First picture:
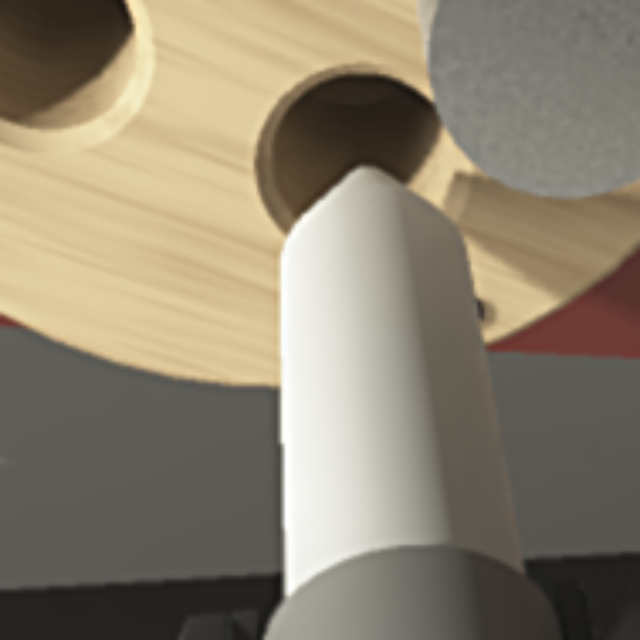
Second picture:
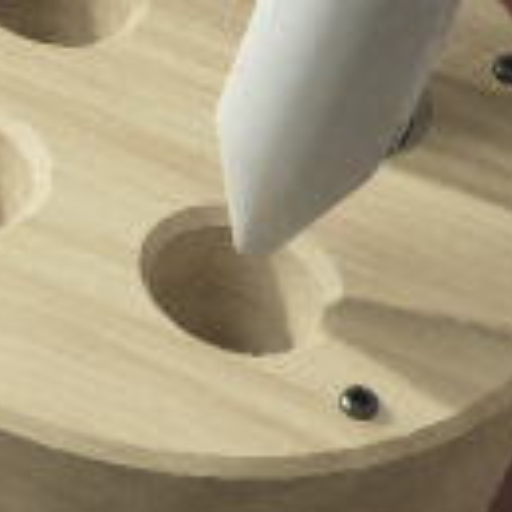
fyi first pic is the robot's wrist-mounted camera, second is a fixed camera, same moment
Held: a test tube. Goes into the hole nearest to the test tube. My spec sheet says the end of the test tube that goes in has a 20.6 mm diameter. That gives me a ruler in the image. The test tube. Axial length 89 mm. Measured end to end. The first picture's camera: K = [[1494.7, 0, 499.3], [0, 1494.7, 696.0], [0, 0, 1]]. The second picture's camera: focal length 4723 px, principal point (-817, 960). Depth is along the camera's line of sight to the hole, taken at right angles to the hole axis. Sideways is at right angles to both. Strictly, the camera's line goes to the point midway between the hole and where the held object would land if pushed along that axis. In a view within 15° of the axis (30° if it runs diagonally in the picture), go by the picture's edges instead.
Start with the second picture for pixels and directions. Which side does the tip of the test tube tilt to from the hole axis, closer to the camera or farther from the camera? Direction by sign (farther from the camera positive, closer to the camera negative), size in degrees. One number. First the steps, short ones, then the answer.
If it were straight, the test tube would be seen about 49° from end-on
It's seen about 48° from end-on
Its back end leans 49 - 48 = 1° closer to the camera, so its tip points farther from the camera
Answer: +1
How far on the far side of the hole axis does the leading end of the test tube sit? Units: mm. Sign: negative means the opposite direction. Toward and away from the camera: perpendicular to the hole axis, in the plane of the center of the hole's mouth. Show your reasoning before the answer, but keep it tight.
The second picture: tip at (254, 243), hole at (241, 279)
The first picture: tip at (367, 187), hole at (364, 170)
Let g be the gap along the axis, d the offset away from the second picture's camera, and s the offset to the right in the second picture
s ≈ -0.2 mm
In the second picture it looks 4.6 mm out along the axis: 0.75 g + 0.67 d = 4.6
In the first picture it looks 1.9 mm out along the axis: 0.47 g - 0.8 d + 0.37 s = 1.9
Solving: g = 5.5 mm, d = 0.7 mm
Answer: +0.7
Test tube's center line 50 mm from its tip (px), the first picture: (393, 456)
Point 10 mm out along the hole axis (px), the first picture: (369, 213)
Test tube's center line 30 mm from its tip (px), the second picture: (328, 63)
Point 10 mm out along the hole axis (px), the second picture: (265, 221)
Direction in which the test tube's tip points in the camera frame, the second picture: [-0.11, 0.59, 0.80]
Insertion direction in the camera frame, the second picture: [-0.11, 0.59, 0.80]
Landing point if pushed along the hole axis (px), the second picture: (241, 275)
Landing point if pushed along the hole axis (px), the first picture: (365, 164)
